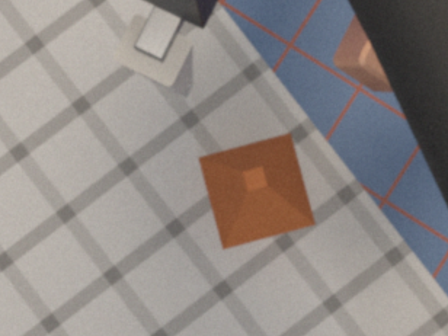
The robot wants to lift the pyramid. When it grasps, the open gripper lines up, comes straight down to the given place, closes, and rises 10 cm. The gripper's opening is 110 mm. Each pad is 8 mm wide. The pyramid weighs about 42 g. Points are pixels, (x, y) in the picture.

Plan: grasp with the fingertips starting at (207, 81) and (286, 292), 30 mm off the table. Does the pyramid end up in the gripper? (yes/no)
yes
